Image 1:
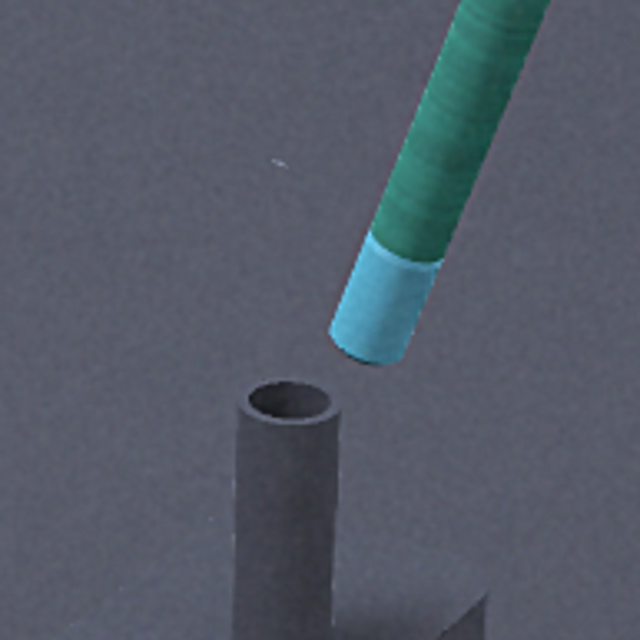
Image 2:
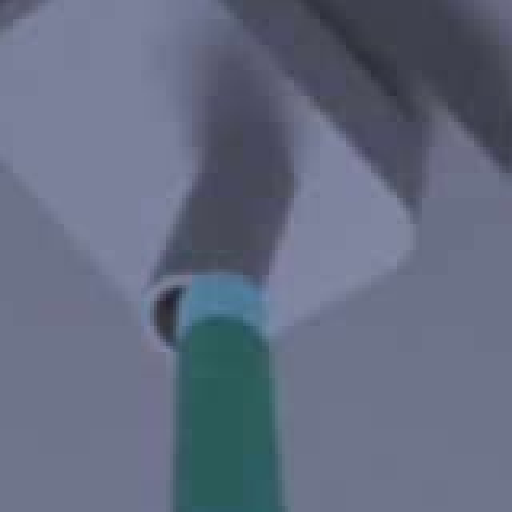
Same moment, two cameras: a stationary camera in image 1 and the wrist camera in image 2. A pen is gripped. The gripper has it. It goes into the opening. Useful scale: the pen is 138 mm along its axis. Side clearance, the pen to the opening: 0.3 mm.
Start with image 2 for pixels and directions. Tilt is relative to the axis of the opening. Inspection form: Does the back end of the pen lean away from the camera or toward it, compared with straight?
The back end leans 16° toward the camera.
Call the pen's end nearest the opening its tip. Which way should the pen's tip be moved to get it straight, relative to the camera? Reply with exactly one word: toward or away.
toward
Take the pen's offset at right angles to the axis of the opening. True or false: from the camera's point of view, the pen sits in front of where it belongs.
True
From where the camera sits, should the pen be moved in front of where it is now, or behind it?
behind
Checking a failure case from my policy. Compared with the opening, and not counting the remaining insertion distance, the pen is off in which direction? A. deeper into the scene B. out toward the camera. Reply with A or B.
B
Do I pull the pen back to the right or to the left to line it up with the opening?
left
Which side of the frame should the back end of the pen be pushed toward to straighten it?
Left
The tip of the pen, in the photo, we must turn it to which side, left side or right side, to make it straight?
right
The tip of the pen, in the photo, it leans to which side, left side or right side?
left
